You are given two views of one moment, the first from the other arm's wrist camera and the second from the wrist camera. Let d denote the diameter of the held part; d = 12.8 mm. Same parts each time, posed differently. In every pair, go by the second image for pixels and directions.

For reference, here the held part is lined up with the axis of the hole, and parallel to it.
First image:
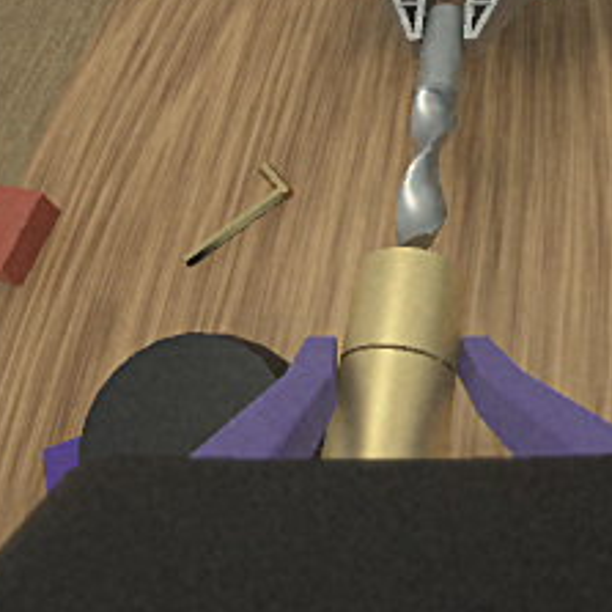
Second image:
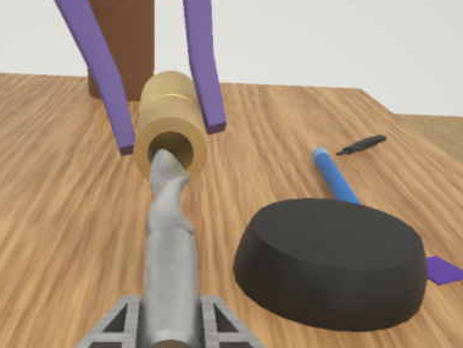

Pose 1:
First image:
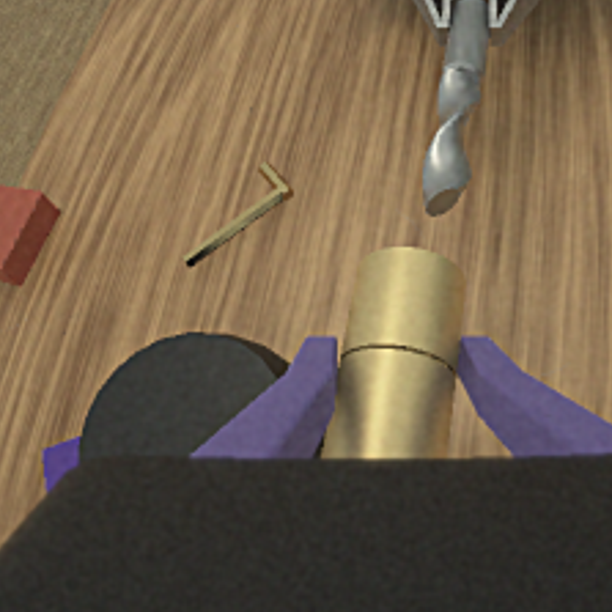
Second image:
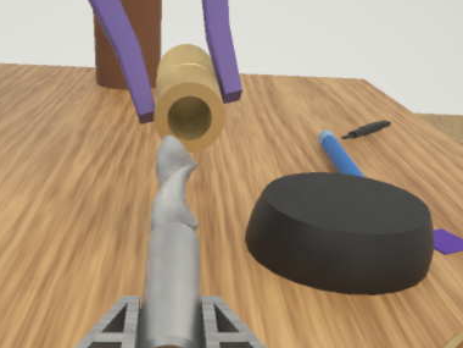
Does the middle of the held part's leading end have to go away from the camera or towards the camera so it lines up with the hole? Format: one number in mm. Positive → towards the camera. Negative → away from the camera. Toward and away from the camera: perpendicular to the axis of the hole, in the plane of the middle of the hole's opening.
1.7

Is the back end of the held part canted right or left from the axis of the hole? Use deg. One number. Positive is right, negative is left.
-2

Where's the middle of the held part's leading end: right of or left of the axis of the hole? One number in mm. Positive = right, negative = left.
-4.8

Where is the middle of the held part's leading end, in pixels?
(176,151)

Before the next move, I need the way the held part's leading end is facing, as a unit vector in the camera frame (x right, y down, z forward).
[0.03, -0.65, 0.76]

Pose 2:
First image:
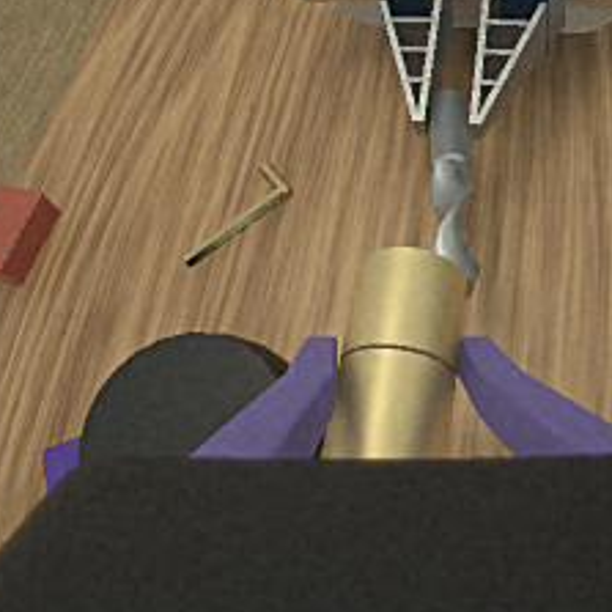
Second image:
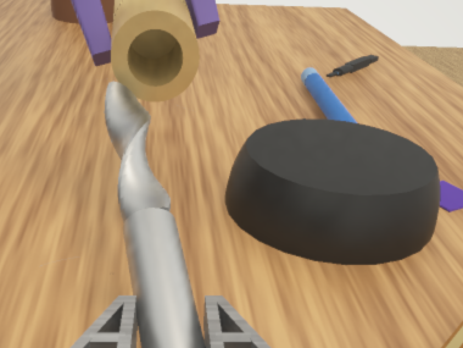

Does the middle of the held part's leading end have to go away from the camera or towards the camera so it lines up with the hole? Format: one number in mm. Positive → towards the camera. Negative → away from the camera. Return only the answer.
10.0

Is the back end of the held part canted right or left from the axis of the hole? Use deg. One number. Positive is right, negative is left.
7

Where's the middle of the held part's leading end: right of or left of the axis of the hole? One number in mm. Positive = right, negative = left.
-9.4

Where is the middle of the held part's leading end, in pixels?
(123,97)

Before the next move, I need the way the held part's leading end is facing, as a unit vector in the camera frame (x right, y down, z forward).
[-0.17, -0.81, 0.56]

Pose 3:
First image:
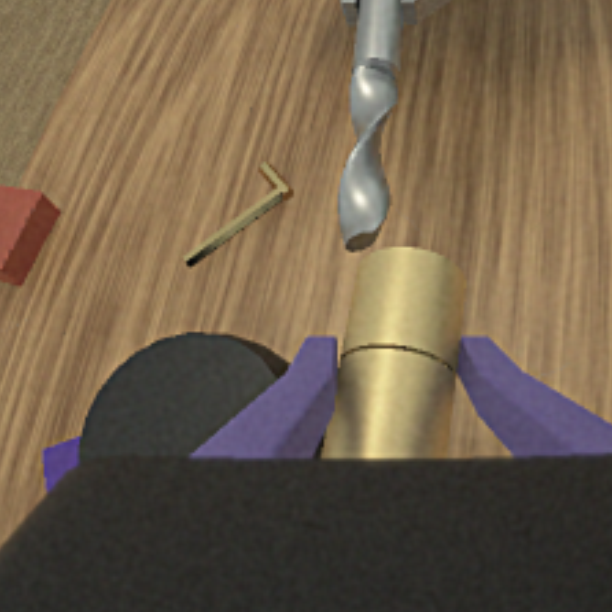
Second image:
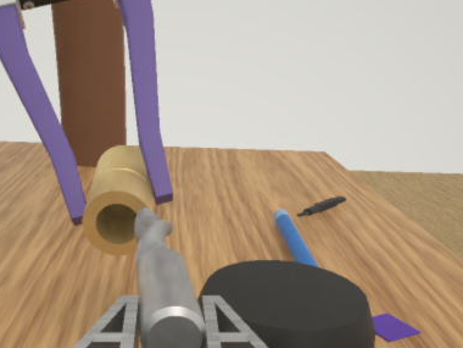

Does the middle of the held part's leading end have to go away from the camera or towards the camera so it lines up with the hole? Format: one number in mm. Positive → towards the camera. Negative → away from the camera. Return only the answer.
-4.9

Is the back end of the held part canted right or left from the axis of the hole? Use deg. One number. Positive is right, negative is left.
2

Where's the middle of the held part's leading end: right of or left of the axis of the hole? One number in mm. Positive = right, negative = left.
11.9

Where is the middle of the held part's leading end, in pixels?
(152,222)

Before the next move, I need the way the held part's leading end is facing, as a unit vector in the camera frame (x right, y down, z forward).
[-0.08, -0.36, 0.93]
